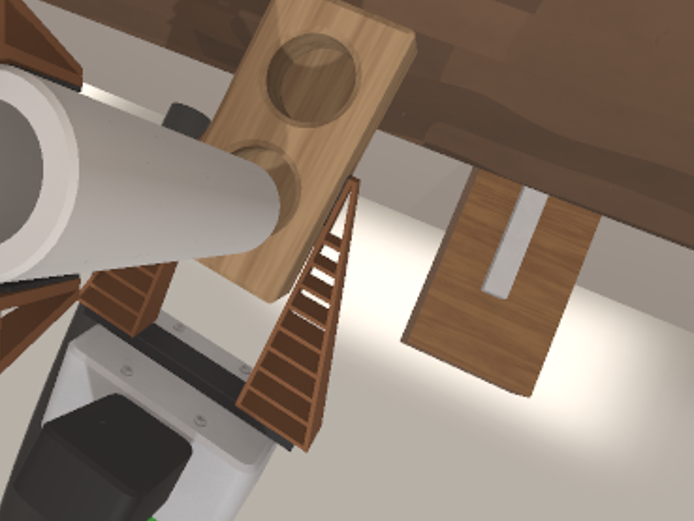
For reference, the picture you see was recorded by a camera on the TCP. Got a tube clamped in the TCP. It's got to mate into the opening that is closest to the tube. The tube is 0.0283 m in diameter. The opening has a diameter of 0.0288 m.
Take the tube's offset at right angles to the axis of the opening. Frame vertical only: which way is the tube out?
Toward the bottom

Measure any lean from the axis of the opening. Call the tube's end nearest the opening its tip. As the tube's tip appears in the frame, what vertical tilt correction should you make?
Tip tilted up
